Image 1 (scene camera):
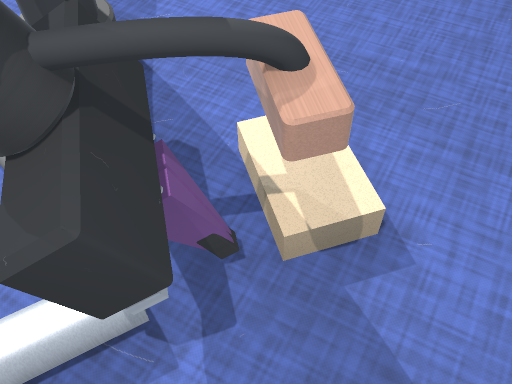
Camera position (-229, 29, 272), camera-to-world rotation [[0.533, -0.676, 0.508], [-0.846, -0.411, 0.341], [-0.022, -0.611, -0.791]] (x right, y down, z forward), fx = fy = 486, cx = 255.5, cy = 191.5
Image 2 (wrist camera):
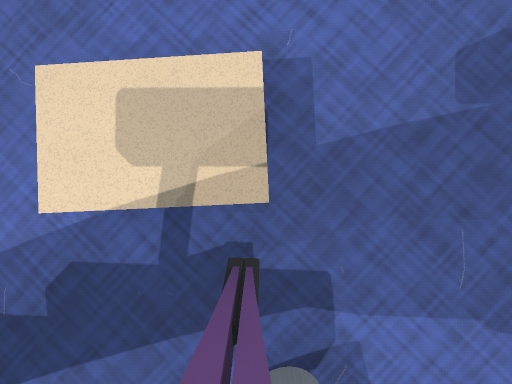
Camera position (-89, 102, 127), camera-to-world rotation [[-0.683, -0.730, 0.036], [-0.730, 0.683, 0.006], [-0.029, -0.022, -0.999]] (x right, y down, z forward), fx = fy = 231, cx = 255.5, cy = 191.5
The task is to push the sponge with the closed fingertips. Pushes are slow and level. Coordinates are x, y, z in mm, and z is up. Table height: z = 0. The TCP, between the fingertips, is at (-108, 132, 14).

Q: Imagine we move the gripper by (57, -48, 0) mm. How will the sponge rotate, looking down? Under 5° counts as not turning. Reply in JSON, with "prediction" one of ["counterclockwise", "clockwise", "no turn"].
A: {"prediction": "counterclockwise"}

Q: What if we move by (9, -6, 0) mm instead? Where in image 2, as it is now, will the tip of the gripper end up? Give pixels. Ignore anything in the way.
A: (241, 246)

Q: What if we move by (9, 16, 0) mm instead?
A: (208, 275)
